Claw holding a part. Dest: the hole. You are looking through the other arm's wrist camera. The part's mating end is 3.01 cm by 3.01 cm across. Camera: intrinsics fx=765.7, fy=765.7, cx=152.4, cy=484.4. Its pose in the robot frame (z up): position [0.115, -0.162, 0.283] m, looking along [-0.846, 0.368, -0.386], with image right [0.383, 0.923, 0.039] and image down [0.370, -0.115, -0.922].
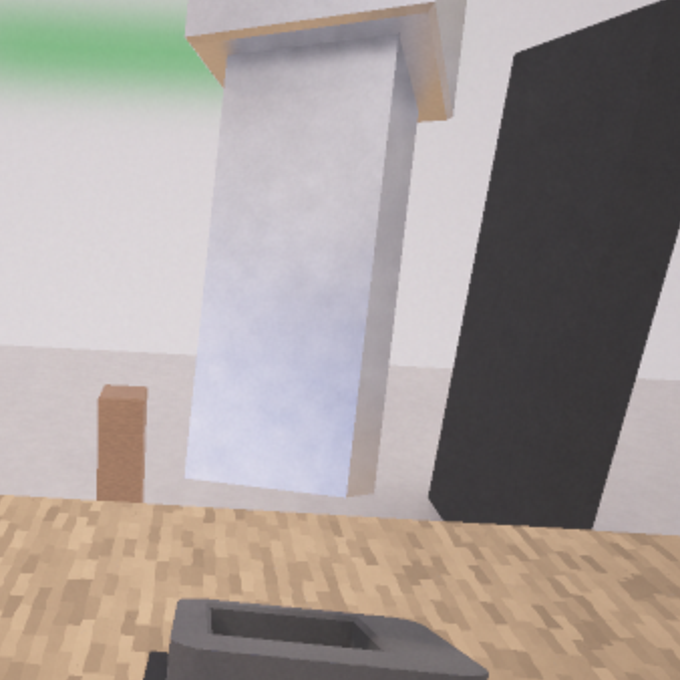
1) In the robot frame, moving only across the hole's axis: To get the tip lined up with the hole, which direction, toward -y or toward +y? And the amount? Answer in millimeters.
1.6 mm +y
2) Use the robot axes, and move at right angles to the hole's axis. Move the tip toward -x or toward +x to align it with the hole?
+x
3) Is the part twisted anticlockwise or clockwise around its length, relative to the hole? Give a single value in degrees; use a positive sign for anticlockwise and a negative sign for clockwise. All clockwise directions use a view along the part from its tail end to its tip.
-21
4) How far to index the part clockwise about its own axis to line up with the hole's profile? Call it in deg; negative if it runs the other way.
-21
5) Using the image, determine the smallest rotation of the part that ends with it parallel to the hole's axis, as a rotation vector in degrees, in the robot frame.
[0, -2, 0]
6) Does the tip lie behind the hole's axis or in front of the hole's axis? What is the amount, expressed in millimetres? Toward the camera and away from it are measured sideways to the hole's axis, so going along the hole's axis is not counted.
2.6 mm behind
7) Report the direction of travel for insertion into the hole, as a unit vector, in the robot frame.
[0.32, -0.18, -0.93]
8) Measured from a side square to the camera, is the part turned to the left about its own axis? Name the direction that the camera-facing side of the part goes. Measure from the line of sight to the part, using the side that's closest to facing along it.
Yes
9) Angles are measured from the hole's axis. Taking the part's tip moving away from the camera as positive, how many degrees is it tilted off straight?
2°
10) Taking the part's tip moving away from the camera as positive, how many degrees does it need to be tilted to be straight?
-2°
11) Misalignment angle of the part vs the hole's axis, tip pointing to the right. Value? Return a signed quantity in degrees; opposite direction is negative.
-1
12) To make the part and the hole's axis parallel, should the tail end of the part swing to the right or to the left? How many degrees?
1° left
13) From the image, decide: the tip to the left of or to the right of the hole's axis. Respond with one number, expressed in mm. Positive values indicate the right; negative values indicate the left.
-3.6
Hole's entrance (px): (290, 624)
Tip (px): (283, 486)
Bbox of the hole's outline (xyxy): [211, 603, 388, 650]
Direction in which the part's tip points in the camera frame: [-0.10, 0.99, 0.06]
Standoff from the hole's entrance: 26.5 mm
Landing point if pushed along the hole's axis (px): (271, 619)
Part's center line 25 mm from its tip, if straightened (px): (295, 359)
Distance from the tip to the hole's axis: 4.5 mm
